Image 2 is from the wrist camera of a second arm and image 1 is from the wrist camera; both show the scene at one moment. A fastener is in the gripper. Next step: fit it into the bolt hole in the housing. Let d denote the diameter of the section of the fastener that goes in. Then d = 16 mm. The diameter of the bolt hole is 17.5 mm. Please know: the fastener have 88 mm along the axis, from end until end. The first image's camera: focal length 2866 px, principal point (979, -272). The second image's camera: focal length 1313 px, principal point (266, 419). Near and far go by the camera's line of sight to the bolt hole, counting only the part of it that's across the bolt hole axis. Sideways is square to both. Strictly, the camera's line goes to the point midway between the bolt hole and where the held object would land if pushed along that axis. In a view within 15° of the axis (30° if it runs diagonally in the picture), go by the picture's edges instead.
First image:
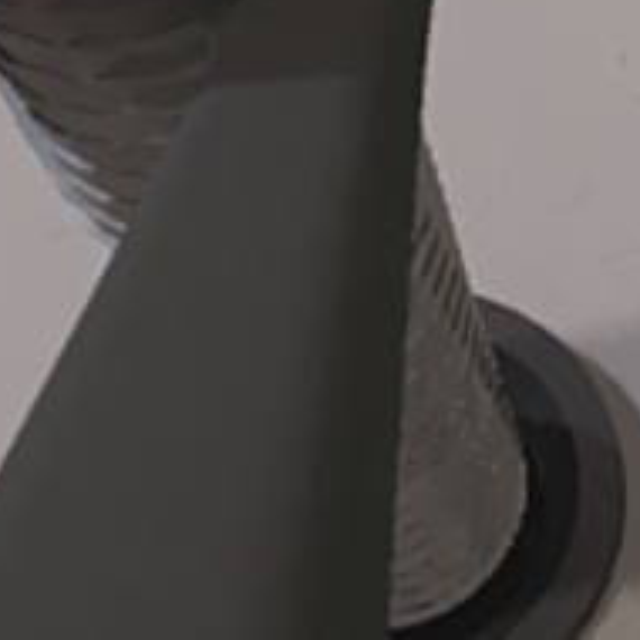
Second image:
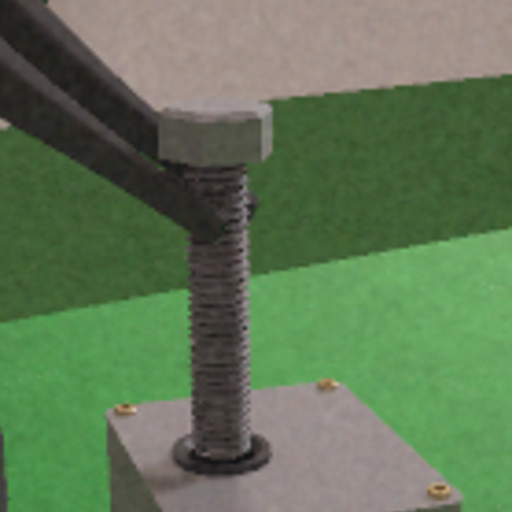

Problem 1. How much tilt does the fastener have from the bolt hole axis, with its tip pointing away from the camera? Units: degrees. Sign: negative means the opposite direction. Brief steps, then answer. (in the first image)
If it were straight, the fastener would be seen about 24° from end-on
It's seen about 24° from end-on
Its upper end leans 24 - 24 = 0°
Final answer: 0
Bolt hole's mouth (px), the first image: (390, 499)
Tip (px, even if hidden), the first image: (390, 498)
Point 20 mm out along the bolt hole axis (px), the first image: (325, 349)
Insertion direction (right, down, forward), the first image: [0.00, 0.60, 0.80]
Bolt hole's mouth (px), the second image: (221, 448)
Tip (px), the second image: (221, 447)
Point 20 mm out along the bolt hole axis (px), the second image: (220, 376)
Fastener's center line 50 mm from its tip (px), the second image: (218, 262)
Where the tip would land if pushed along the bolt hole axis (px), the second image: (221, 448)
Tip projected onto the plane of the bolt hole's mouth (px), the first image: (391, 499)
